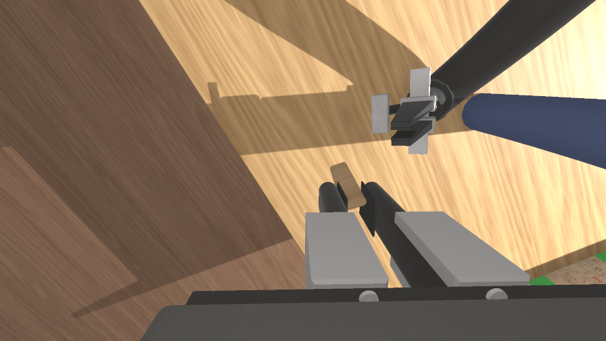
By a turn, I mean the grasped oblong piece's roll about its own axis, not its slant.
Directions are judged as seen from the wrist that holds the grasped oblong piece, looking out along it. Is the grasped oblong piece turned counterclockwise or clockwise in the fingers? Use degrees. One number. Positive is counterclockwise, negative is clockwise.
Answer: 19.7

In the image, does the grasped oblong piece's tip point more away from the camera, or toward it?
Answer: away
